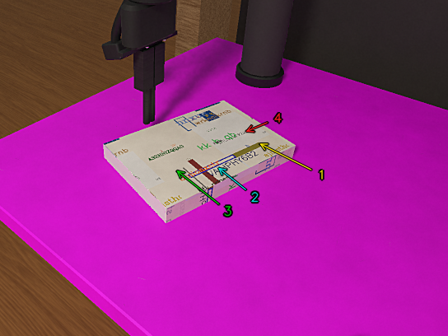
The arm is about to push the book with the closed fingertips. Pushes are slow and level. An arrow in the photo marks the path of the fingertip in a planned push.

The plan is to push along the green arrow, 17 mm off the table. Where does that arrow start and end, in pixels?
From (218, 204) to (177, 171)

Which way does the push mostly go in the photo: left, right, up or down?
left

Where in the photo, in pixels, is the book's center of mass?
(199, 151)

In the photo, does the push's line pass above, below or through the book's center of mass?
Below it

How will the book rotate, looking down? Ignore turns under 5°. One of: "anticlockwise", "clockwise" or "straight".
clockwise
